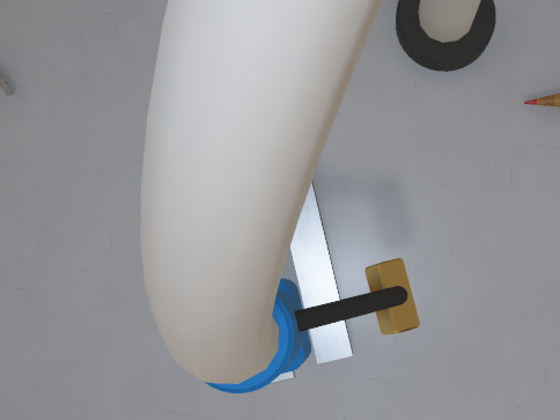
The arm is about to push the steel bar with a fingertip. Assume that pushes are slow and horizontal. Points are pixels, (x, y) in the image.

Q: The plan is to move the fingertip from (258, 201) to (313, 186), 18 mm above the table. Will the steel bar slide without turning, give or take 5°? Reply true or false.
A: false
